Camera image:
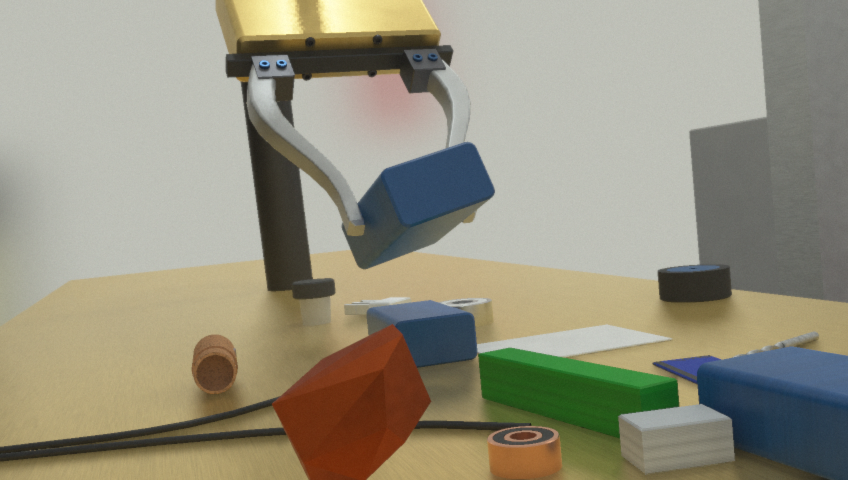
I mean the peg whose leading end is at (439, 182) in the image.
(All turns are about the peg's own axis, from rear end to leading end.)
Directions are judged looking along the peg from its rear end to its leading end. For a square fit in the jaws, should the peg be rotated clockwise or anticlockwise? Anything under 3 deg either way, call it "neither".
anticlockwise
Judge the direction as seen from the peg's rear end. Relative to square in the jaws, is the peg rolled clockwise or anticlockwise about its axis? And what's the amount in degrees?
clockwise, 13 deg
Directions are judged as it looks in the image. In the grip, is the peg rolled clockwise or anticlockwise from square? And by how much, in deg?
anticlockwise, 13 deg
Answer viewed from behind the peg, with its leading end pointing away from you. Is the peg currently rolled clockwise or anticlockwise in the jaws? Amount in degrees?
clockwise, 13 deg
